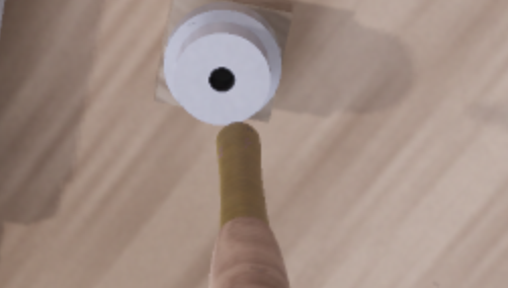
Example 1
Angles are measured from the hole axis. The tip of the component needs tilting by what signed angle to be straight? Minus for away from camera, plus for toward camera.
+2°
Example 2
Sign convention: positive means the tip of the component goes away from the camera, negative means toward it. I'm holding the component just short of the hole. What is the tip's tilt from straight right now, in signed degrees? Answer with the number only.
2
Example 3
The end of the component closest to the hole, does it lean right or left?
It leans left.
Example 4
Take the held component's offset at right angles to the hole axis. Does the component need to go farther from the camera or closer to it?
Closer to the camera, by 4 mm.
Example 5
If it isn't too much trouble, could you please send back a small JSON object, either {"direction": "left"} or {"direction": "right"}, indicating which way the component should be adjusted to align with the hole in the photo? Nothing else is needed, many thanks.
{"direction": "left"}
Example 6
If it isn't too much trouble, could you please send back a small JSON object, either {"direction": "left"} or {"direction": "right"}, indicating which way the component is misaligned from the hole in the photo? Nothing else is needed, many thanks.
{"direction": "right"}
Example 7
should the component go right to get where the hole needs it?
no
